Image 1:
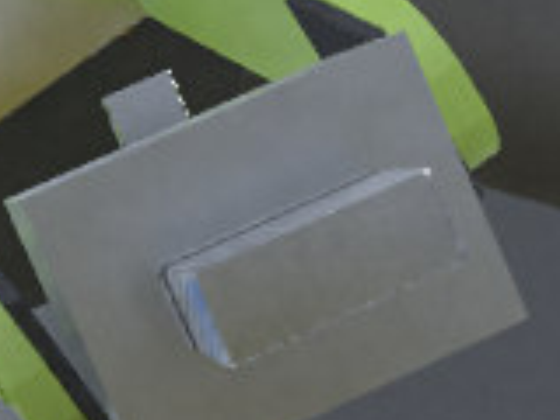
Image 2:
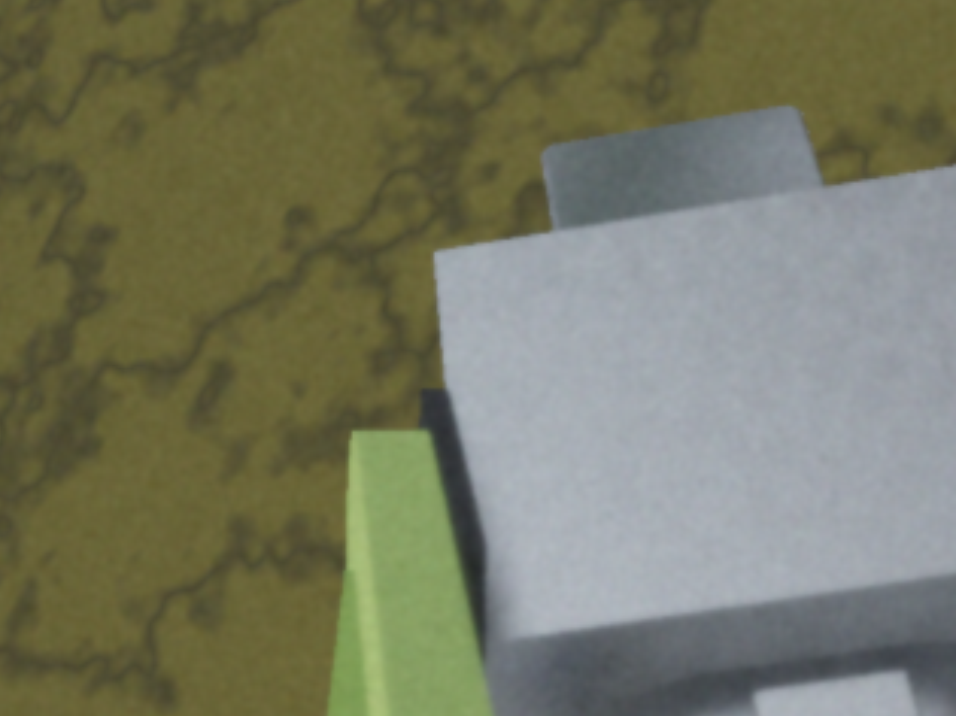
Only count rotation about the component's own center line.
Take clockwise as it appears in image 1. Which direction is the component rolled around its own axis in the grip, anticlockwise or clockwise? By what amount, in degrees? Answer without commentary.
Clockwise, 12°

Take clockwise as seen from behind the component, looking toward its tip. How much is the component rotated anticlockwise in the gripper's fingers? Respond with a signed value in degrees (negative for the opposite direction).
12
